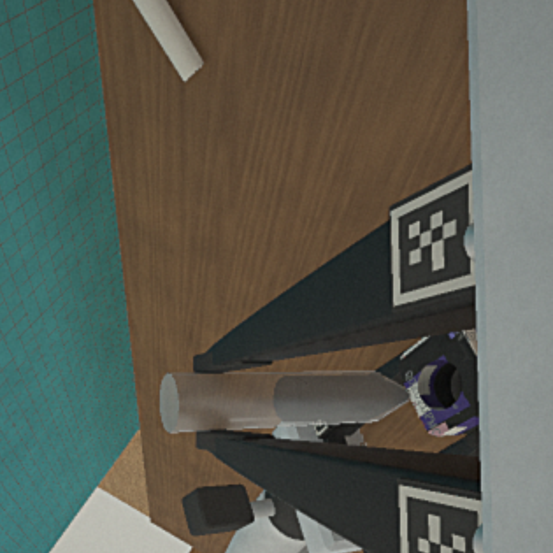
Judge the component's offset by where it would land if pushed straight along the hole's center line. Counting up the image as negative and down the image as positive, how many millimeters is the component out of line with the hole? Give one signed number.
+4.4 mm
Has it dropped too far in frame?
Yes
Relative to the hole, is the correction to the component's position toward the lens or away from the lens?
Away from the lens
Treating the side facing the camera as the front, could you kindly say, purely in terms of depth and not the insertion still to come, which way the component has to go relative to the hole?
Toward the back
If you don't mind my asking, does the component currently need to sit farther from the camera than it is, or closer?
farther
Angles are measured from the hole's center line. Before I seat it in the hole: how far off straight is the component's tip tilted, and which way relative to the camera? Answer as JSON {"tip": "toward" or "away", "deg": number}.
{"tip": "toward", "deg": 2.5}
